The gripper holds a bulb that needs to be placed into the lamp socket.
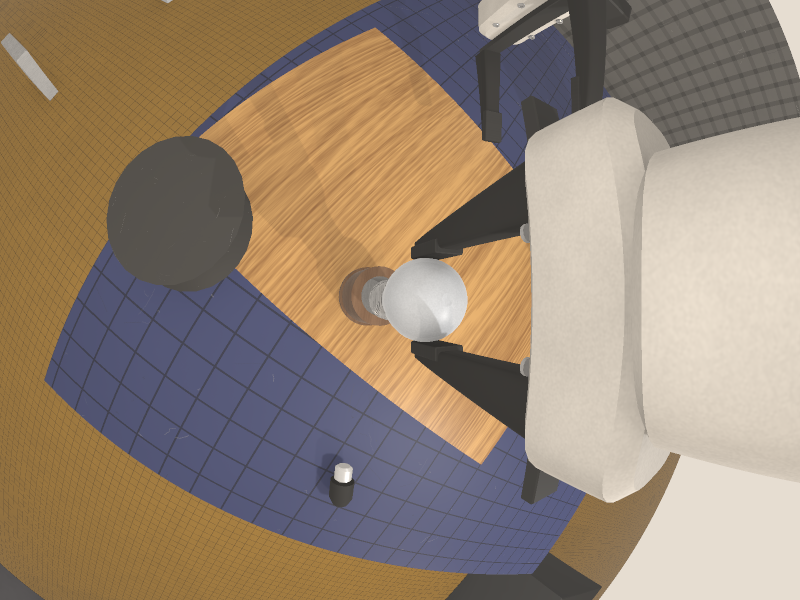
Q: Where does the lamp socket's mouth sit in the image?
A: [380, 295]
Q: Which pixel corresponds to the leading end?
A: [386, 299]
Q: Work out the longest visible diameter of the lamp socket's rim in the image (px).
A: 39 px
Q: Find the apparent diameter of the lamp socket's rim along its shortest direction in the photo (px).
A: 37 px
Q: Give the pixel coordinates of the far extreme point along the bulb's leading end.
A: [403, 299]
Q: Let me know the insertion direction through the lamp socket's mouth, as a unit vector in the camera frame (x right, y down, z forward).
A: [-0.40, 0.00, 0.92]
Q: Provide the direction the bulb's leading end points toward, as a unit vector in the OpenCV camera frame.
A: [-0.40, 0.00, 0.92]
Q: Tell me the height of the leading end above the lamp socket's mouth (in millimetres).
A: 11.3 mm
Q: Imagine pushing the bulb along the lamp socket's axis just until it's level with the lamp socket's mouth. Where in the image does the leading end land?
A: [380, 299]
